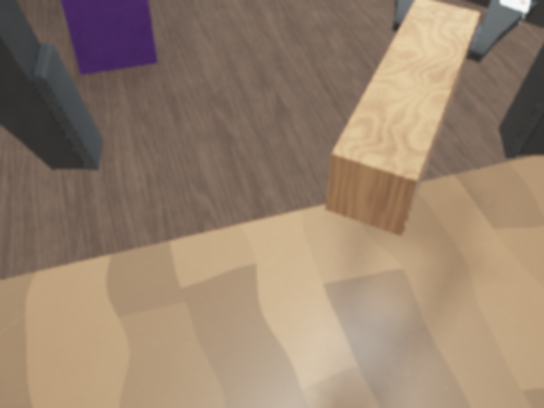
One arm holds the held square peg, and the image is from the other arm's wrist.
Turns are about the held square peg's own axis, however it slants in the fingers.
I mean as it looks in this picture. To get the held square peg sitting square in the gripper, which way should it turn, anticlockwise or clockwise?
clockwise
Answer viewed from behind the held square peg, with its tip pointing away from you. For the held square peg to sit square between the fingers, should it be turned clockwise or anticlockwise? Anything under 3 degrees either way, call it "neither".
anticlockwise
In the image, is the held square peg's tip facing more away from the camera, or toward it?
toward
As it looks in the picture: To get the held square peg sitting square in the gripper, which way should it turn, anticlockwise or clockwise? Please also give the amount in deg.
7 degrees clockwise
